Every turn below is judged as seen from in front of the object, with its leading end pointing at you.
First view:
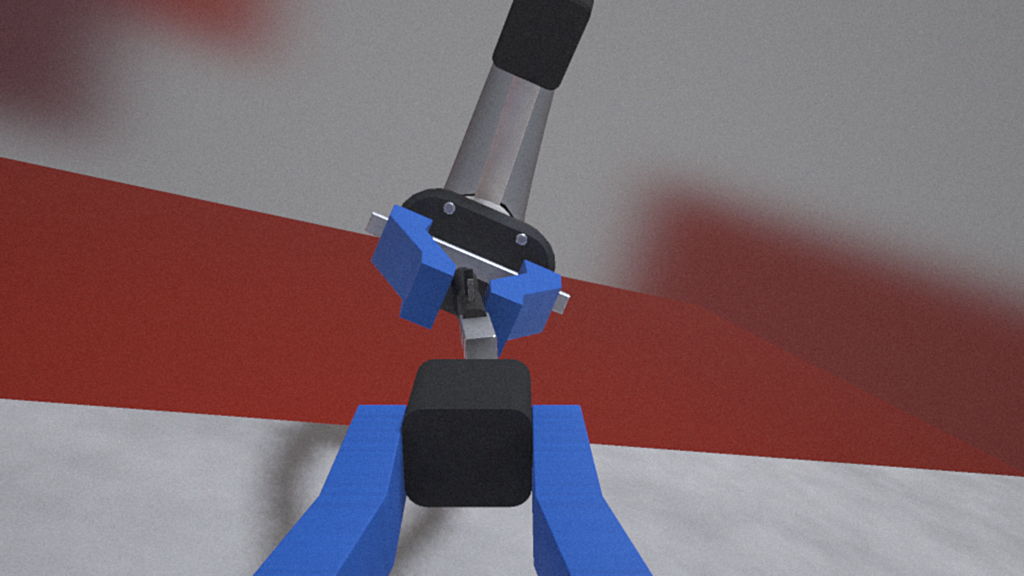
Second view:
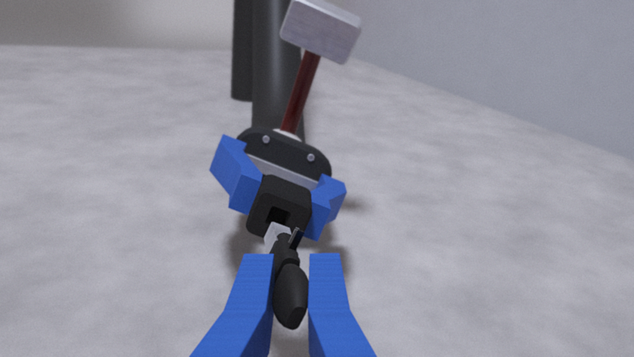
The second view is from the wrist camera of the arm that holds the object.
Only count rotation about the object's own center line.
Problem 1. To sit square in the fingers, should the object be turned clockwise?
Yes
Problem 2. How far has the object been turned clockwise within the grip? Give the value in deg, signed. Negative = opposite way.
-27
